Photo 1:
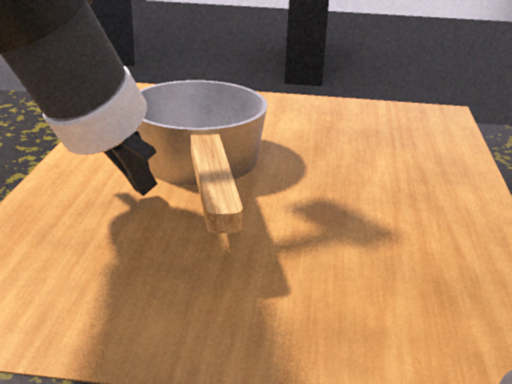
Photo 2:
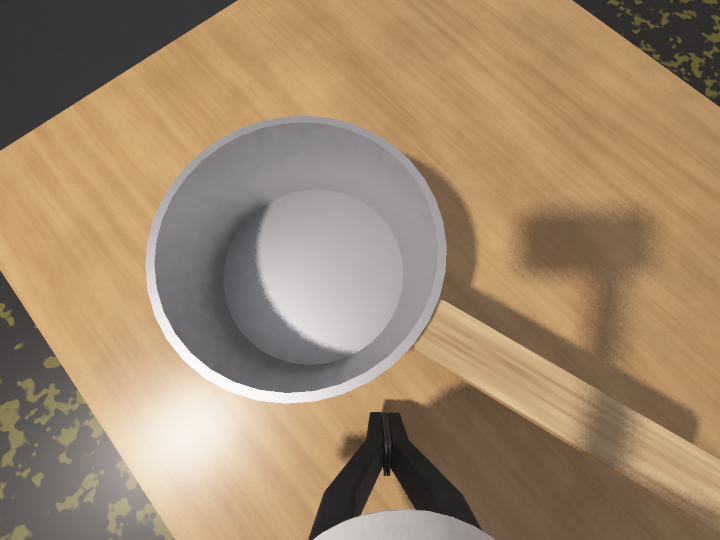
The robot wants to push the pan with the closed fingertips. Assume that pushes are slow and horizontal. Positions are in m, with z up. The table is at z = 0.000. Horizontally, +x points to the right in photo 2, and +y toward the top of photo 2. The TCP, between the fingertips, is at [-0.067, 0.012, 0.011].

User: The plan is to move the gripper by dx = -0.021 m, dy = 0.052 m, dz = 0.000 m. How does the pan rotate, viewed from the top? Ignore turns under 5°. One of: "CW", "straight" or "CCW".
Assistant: straight

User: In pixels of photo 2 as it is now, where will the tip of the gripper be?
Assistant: [342, 315]

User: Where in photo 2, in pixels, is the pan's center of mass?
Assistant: [326, 273]
